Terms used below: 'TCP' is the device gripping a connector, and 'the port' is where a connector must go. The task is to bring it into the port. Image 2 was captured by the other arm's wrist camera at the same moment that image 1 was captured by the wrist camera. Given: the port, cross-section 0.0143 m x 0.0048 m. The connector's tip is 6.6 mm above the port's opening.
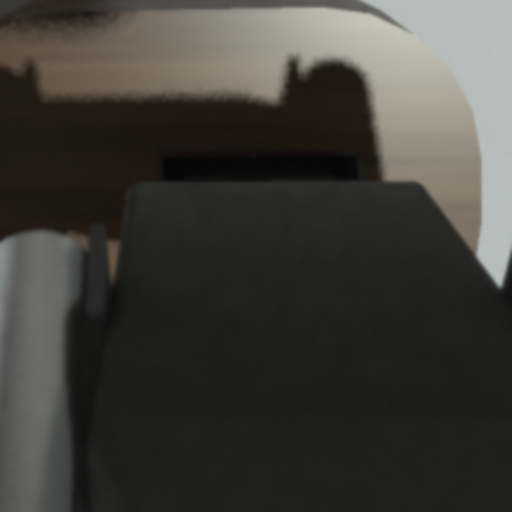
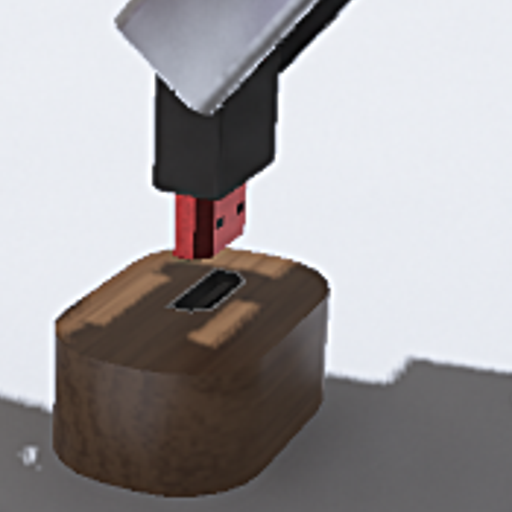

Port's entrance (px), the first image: [259, 187]
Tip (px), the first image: [265, 213]
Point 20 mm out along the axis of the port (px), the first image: [282, 273]
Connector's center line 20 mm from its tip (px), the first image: [291, 314]
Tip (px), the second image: [213, 243]
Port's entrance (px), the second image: [210, 291]
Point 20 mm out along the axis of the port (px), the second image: [216, 142]
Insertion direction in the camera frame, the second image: [-0.02, 0.94, 0.34]
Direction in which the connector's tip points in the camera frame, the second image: [-0.02, 0.94, 0.34]
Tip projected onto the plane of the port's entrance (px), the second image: [211, 291]
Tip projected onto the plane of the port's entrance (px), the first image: [259, 189]
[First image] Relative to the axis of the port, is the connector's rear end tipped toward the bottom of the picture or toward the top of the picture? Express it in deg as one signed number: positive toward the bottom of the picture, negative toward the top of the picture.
0
